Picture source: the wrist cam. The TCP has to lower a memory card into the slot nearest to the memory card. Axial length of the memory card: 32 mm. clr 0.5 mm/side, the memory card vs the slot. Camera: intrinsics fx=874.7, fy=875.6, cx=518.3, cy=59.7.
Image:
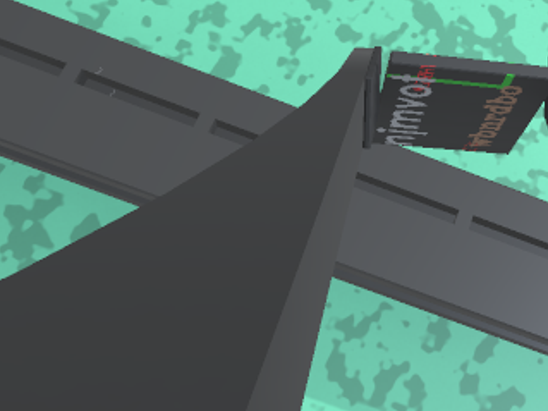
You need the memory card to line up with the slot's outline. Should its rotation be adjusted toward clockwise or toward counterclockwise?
It should be adjusted toward clockwise.

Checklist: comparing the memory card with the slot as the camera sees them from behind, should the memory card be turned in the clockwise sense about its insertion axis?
Yes

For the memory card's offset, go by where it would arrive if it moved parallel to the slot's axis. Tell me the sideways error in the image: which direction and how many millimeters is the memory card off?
Right, 3.4 mm

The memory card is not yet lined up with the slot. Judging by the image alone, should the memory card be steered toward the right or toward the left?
Toward the left

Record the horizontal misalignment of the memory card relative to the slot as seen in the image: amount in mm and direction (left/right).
3.4 mm right

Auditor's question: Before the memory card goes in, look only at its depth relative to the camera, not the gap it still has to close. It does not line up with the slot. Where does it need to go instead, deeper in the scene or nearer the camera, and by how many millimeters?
Nearer the camera, 2.3 mm

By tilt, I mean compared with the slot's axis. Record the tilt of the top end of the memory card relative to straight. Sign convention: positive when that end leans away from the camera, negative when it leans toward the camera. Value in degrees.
3.2°

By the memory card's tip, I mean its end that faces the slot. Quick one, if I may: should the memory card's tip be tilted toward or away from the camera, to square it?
Away
